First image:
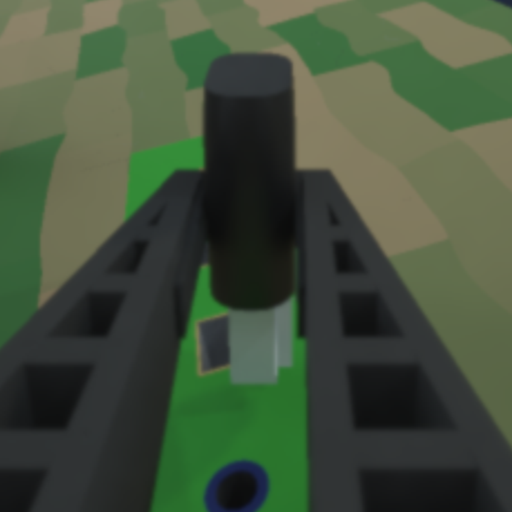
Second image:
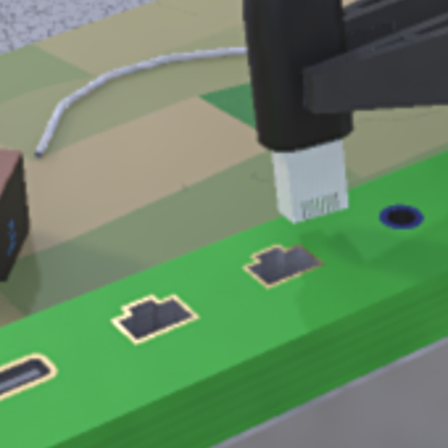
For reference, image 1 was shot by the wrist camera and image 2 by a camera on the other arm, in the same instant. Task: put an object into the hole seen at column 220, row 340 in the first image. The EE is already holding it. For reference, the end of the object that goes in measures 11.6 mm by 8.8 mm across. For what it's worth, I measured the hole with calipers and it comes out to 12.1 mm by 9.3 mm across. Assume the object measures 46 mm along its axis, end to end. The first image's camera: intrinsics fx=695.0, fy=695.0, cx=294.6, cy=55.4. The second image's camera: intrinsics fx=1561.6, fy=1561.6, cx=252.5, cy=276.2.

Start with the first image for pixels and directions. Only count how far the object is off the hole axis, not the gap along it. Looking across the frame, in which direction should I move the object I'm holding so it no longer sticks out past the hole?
To the left.

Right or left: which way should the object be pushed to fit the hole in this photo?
It should be pushed to the left.

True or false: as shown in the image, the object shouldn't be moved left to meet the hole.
False

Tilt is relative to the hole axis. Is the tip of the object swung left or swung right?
It's swung left.

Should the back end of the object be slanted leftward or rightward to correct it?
It should be slanted leftward.

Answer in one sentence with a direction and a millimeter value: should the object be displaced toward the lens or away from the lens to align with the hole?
It should be displaced 11.7 mm away from the lens.

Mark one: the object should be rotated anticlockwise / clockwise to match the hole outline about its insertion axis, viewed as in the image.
anticlockwise

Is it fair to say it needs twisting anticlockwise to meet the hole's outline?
Yes

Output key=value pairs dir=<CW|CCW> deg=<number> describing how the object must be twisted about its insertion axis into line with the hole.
dir=CCW deg=10.2
